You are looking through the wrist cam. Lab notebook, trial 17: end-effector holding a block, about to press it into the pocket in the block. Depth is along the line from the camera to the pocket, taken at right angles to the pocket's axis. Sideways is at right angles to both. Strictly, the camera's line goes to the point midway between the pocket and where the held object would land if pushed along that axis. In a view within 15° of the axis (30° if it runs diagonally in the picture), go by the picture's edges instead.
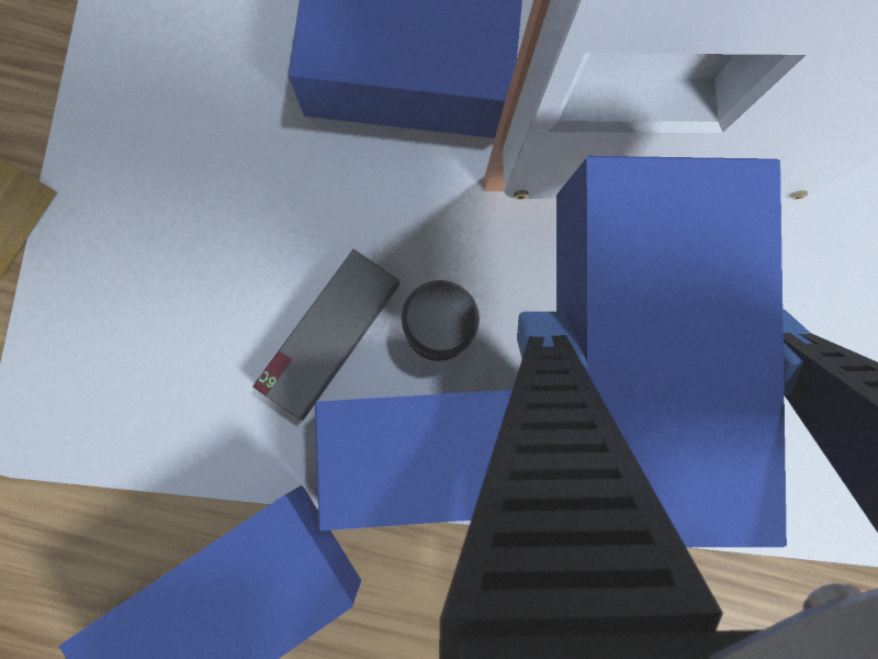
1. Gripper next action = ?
Tilt the block's rear end 3 deg right and 5 deg closer to the camera, pivoting on its tip. Shift the block 2 mm right and 1 mm closer to the camera. Then guide it straight in.
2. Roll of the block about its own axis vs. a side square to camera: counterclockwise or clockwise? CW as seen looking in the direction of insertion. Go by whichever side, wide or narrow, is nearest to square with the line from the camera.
Clockwise
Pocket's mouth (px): [662, 98]
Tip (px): [657, 177]
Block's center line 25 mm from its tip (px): [657, 287]
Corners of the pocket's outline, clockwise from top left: [592, 58], [790, 60], [718, 129], [558, 128]
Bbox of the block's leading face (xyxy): [558, 155, 776, 194]
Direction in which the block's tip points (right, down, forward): [0.01, -1.00, 0.04]
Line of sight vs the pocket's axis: 63 deg
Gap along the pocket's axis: 18 mm
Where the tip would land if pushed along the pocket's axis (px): [651, 102]
